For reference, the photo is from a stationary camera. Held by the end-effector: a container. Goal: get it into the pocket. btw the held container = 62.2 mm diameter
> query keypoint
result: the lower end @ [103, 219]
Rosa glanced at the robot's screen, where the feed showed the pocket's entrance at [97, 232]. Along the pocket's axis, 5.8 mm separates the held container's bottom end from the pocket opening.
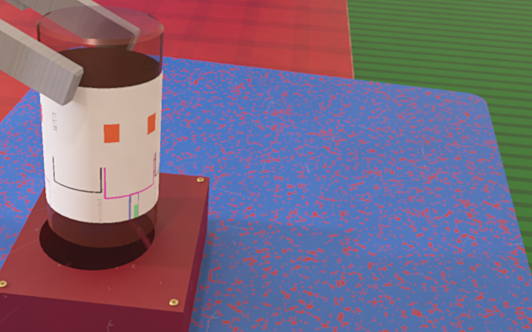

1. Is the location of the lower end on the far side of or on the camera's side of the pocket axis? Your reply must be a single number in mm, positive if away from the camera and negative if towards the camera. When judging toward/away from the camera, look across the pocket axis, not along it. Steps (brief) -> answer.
Lower end at [103, 219], pocket at [97, 232]
Gap along the axis ≈ 5.8 mm
Pushed straight in, it lands at [103, 227]
Its miss has a component of 4.7 px away from the camera
Scale that way ≈ 1.05 px/mm
Offset = 4.7 / 1.05 = 4.5 mm
Answer: 4.5
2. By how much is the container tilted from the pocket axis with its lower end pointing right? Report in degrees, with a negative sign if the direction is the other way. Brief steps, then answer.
Lower end at [103, 219]
50 mm back along its center line: [102, 140]
If it were straight, that would be at [98, 145]
The difference has a component of 4.2 px right
At about 1.88 px/mm, that's 4.2 / 1.88 = 2.2 mm
Its back end leans asin(2.2 / 50) = 3° that way, so its lower end points left
Answer: -3
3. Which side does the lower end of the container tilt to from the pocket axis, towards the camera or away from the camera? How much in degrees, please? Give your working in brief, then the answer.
If it were straight, the container would be seen about 53° from end-on
It's seen about 58° from end-on
Its back end leans 58 - 53 = 5° away from the camera, so its lower end points towards the camera
Answer: Towards, 5 degrees
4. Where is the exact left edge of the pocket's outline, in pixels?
[39, 236]
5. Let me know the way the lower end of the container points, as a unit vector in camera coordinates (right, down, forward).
[-0.07, 0.85, 0.53]
